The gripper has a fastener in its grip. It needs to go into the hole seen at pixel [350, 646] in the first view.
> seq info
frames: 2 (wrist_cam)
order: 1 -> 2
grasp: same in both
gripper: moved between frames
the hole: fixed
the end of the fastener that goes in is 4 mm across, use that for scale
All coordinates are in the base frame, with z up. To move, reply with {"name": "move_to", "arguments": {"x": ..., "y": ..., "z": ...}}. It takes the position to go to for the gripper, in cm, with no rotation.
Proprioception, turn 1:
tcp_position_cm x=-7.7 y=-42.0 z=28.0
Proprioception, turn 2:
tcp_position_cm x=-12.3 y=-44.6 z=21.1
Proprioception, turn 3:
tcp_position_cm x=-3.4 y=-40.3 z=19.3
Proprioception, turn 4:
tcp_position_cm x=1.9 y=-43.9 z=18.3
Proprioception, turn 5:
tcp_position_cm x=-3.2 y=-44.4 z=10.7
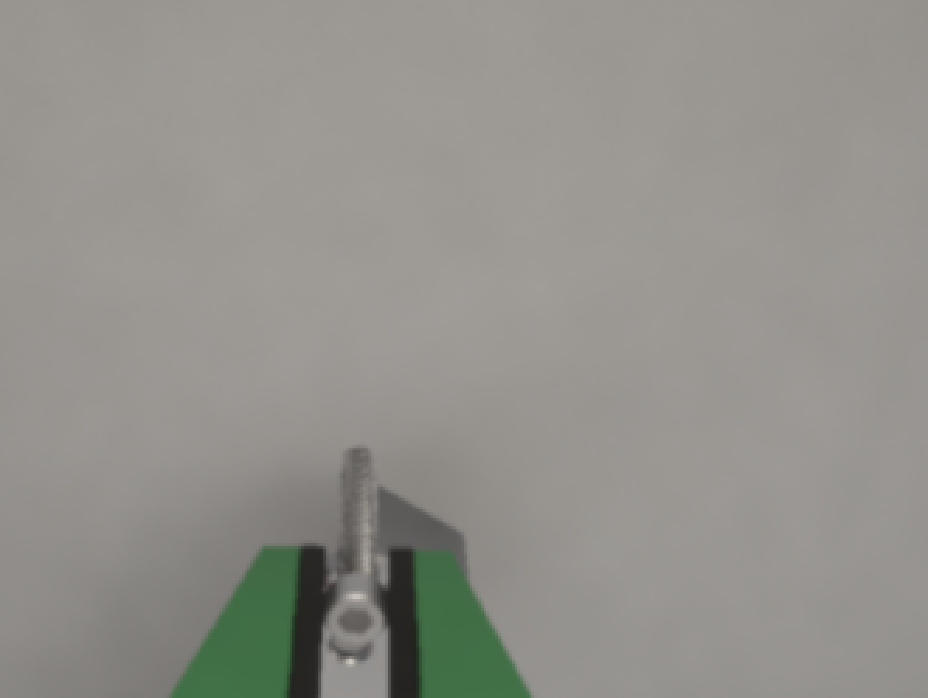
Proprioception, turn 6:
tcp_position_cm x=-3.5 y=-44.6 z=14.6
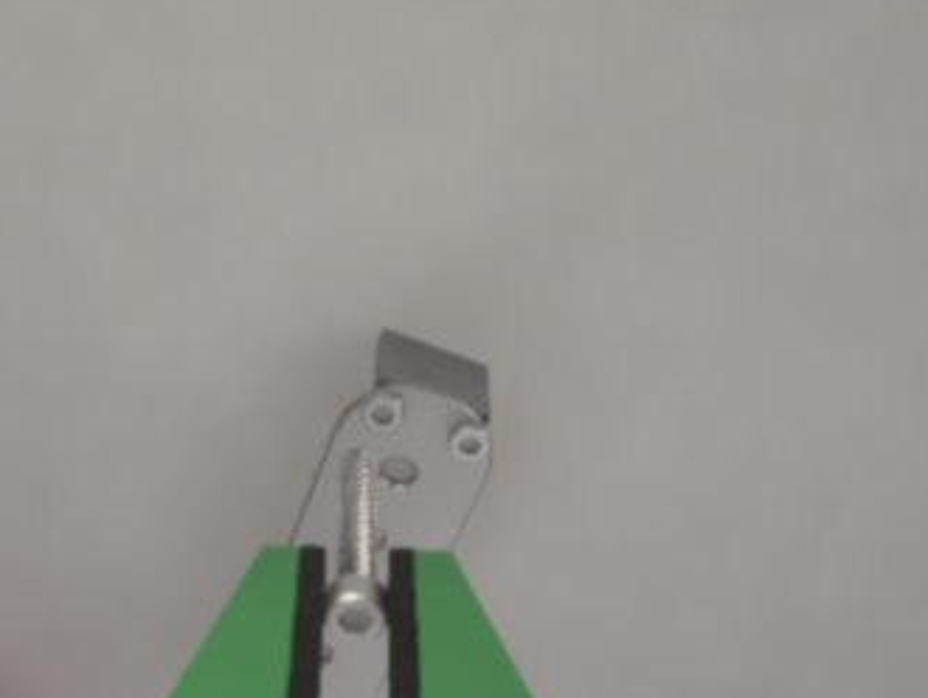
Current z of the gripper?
14.6 cm

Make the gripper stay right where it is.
{"name": "move_to", "arguments": {"x": -3.5, "y": -44.6, "z": 14.6}}
